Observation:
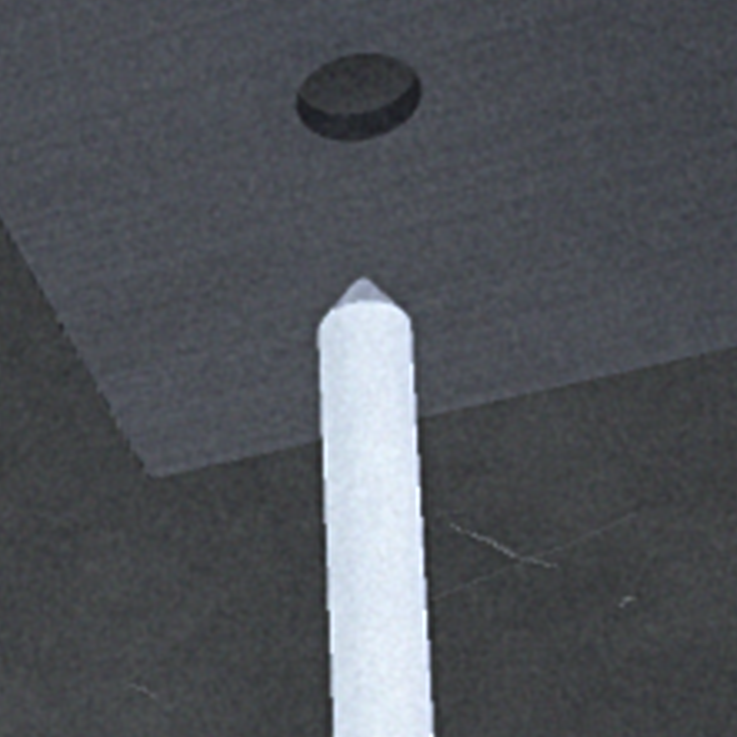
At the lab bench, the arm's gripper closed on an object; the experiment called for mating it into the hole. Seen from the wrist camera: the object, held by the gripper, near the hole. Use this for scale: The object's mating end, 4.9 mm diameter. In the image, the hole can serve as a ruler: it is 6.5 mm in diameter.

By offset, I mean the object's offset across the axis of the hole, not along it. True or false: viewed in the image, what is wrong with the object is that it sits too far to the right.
False
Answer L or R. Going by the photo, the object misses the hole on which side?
L
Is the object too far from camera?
Yes
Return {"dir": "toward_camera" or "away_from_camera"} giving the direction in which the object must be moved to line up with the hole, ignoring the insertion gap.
{"dir": "toward_camera"}
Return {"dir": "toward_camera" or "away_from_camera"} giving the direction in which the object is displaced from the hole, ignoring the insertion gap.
{"dir": "away_from_camera"}
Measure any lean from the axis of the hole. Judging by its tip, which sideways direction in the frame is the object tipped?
Right
